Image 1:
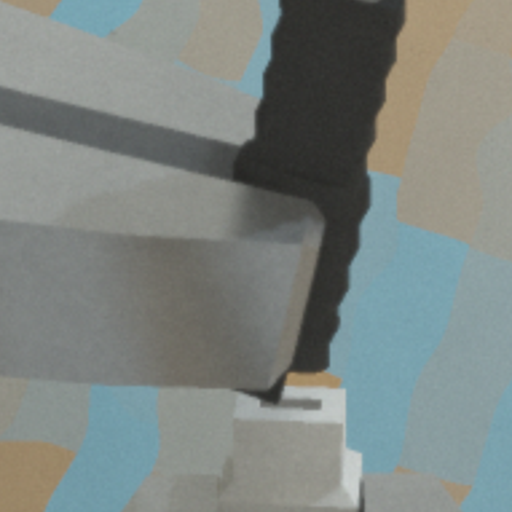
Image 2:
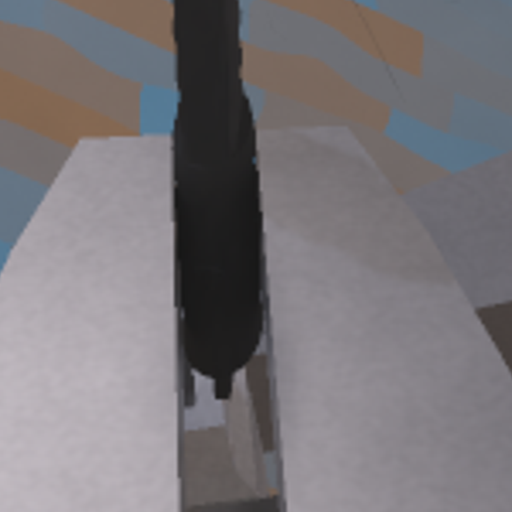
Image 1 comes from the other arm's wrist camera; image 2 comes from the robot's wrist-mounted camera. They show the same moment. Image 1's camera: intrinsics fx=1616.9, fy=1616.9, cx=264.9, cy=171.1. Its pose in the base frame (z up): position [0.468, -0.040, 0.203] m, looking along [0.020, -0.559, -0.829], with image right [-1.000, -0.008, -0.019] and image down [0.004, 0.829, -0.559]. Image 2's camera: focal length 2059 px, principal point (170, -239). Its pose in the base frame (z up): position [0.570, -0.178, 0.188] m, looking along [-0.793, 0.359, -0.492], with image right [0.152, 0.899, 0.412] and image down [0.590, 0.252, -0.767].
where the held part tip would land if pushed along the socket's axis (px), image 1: (253, 423)
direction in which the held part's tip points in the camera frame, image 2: [0.05, 0.90, 0.43]
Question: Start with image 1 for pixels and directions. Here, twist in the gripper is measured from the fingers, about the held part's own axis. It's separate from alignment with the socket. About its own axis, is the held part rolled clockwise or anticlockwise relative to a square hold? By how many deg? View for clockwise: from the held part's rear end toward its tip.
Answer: 8° clockwise
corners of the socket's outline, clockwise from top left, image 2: (167, 349), (190, 345), (196, 406), (172, 410)
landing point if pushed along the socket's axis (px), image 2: (231, 401)
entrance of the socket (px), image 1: (290, 403)
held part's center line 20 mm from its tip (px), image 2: (215, 168)
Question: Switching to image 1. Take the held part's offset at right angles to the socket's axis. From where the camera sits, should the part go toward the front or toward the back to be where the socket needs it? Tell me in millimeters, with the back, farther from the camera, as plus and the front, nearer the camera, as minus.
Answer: +3.4 mm
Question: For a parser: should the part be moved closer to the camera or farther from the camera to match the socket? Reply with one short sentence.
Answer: It should be moved farther from the camera.
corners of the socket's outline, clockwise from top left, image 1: (260, 396), (322, 399), (320, 410), (257, 407)
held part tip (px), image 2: (225, 378)
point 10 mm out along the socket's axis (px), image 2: (161, 300)
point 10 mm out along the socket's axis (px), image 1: (289, 305)
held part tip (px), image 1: (253, 392)
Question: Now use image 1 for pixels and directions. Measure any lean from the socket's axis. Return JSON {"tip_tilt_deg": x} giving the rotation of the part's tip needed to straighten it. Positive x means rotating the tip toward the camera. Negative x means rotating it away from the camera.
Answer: {"tip_tilt_deg": 8}
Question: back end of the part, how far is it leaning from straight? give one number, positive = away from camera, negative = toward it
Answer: -8°
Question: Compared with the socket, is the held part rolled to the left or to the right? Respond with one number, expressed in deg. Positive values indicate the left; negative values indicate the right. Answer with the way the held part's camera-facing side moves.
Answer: 10
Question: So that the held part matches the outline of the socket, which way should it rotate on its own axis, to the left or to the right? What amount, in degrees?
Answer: 10° right
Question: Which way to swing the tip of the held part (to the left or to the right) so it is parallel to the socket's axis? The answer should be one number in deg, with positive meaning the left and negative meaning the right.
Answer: -11
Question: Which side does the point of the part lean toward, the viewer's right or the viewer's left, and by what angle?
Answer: The viewer's left, 11°
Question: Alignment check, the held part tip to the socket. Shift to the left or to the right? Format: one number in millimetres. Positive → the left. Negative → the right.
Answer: -3.3
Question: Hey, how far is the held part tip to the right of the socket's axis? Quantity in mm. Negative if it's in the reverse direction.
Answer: -3.3
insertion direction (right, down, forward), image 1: [0.01, 0.92, 0.38]
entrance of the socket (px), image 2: (181, 377)
